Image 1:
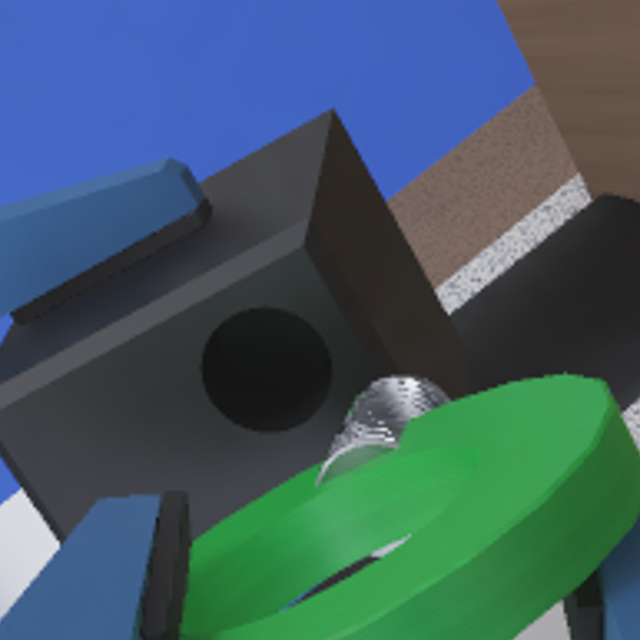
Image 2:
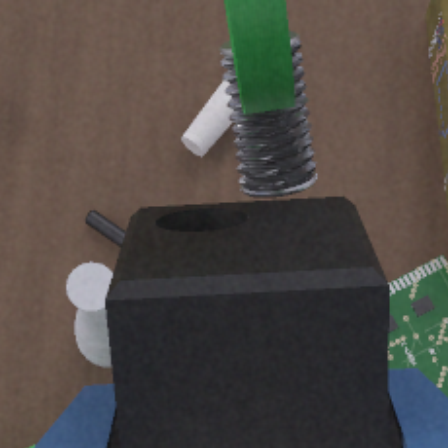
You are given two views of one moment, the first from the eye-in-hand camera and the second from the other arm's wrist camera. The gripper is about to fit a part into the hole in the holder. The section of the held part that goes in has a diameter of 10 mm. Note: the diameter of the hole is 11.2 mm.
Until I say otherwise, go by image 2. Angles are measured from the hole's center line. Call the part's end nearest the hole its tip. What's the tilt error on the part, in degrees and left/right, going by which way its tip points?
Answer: 6° right

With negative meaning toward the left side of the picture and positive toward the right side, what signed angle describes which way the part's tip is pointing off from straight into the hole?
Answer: +6°

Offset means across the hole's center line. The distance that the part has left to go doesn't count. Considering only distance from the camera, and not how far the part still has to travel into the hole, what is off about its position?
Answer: It is too far from the camera

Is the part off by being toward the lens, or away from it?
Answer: Away from the lens, 8.2 mm.

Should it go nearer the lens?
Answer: Yes

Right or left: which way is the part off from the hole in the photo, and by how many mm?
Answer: Right, 9.6 mm

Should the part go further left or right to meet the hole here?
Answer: left

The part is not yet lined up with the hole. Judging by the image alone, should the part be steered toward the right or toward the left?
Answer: Toward the left

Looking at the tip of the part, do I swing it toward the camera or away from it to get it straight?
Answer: Toward

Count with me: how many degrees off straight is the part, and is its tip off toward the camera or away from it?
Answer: 4 degrees, away from the camera.

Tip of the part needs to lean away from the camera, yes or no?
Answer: No
